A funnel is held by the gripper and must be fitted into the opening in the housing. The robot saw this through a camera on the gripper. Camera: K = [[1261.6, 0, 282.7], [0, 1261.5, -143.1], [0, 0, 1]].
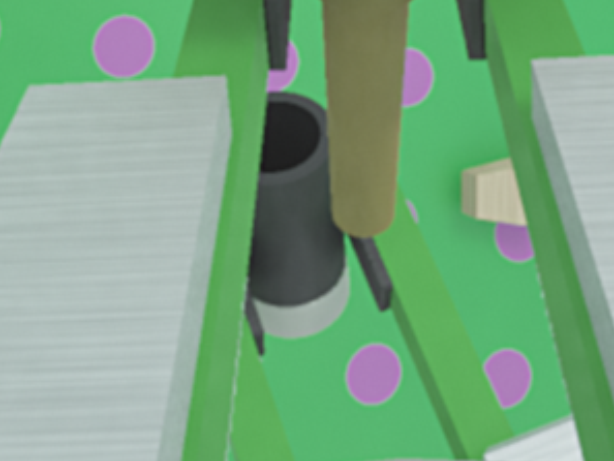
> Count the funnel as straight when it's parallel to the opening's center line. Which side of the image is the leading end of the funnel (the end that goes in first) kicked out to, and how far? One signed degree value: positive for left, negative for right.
3°
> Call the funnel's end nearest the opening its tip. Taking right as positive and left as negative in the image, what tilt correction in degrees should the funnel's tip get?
3°
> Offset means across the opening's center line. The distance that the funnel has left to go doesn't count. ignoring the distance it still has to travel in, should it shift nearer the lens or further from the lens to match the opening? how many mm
further from the lens, 20.8 mm
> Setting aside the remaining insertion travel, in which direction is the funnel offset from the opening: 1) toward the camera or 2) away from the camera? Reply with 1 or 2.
1
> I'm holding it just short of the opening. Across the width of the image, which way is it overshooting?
To the right.
